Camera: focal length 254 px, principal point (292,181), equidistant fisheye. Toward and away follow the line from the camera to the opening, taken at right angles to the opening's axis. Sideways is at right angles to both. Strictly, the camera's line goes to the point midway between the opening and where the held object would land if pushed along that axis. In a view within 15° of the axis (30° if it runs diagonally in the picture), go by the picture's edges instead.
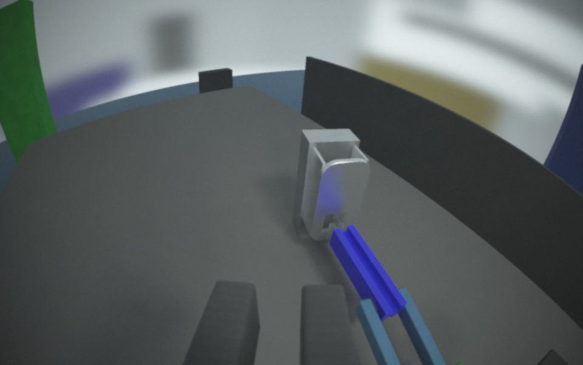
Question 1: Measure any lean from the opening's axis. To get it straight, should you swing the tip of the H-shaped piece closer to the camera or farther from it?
farther
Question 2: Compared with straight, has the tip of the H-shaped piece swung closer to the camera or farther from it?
closer
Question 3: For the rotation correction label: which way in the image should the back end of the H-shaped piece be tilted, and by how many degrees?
Left, 5.4°
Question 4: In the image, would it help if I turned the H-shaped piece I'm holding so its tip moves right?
Yes
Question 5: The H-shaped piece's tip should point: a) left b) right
b
